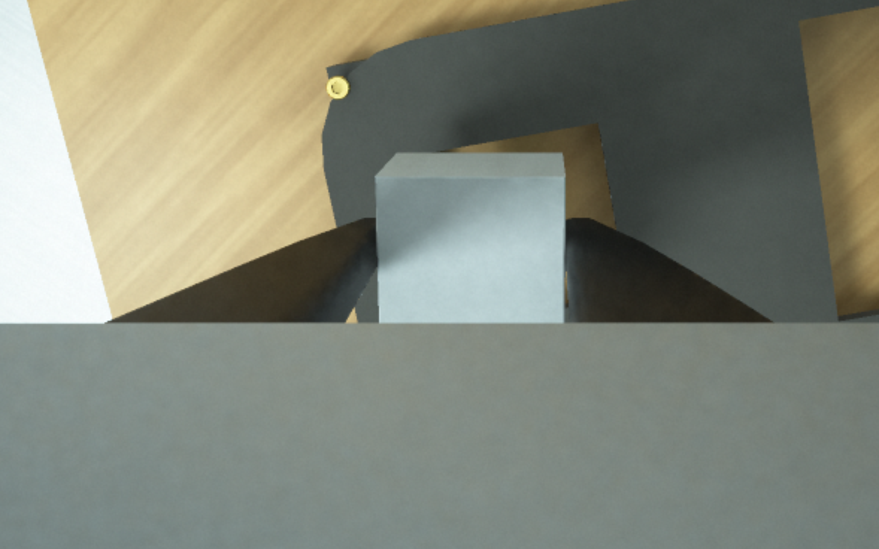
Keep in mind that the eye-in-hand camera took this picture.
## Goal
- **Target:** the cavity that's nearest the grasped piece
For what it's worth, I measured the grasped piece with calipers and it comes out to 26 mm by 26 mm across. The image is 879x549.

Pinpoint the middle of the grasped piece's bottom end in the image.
(480, 233)
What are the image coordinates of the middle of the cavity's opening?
(524, 227)
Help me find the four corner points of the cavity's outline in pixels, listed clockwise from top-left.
(417, 155), (598, 122), (628, 297), (453, 327)
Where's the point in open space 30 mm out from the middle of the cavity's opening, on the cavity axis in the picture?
(520, 272)
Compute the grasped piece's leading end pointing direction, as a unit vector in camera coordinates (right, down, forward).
[0.00, -0.19, 0.98]
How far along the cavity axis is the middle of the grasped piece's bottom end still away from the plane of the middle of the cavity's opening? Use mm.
Can't tell exactly when looking along the axis: roughly 0 to 16 mm. A look from the side would help.
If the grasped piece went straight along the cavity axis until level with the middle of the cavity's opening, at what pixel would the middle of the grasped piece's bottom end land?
(484, 217)
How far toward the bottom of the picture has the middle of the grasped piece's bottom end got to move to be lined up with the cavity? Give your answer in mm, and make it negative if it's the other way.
1.7
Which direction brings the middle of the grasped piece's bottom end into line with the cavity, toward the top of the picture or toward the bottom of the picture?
down
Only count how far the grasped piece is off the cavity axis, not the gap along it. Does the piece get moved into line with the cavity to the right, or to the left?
right
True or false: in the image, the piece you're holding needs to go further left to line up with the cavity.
False
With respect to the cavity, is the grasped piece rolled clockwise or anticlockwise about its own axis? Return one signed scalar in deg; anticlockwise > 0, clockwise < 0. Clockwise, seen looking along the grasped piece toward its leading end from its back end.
-10
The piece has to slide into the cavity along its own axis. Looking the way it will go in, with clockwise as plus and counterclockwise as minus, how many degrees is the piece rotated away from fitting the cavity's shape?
+10°
